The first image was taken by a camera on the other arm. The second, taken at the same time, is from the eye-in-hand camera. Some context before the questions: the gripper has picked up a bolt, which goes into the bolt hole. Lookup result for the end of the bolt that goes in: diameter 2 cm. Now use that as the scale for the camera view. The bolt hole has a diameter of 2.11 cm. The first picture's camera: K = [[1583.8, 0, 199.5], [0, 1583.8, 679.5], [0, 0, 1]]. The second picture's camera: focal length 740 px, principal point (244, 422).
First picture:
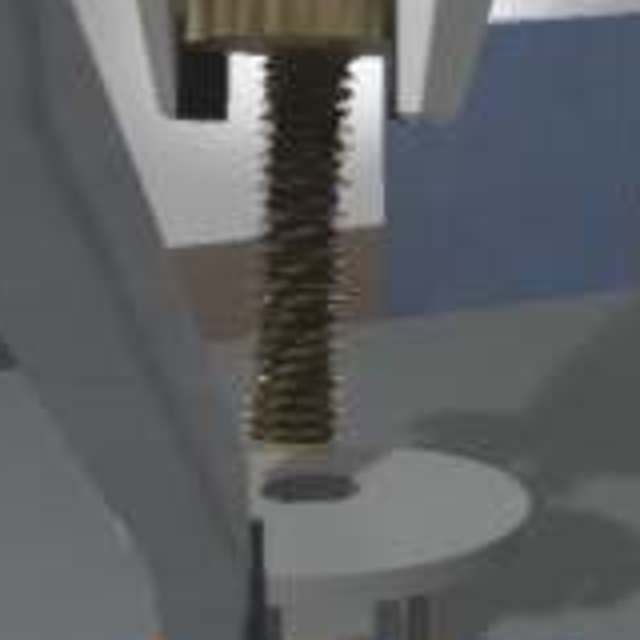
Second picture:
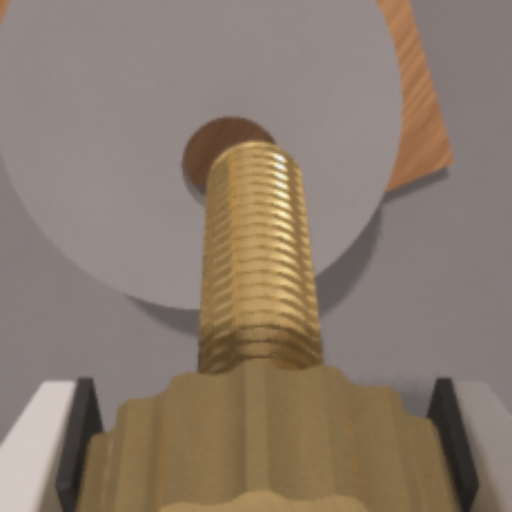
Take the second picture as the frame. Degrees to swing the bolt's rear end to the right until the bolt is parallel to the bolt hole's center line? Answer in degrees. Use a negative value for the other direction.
-0.5
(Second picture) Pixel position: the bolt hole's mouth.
(231, 168)
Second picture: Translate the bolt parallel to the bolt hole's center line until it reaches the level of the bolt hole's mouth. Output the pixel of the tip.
(254, 169)
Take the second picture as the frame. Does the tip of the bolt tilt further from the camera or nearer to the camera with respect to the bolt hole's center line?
nearer
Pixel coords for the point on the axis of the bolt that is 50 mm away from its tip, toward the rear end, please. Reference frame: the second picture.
(260, 355)
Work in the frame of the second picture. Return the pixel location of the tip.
(254, 185)
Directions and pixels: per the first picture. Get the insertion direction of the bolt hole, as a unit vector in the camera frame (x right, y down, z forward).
[0.06, 0.91, 0.41]
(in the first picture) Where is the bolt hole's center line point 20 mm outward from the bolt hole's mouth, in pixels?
(308, 393)
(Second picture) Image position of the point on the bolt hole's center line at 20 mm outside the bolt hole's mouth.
(230, 207)
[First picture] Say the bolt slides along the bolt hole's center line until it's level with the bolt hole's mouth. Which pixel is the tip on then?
(292, 485)
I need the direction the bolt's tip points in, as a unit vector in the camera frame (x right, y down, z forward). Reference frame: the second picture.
[-0.01, -0.75, 0.67]
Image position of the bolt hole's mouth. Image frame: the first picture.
(311, 488)
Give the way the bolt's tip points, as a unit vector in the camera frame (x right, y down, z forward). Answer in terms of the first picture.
[-0.03, 0.96, 0.29]
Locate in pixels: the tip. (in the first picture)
(291, 445)
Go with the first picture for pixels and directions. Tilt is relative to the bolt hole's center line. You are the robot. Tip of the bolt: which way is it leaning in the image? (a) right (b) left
b
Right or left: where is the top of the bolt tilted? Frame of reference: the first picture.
right
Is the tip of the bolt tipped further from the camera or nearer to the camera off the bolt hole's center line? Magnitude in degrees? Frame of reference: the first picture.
nearer, 7.6°
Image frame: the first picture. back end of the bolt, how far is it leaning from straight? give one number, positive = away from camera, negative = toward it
+7.6°
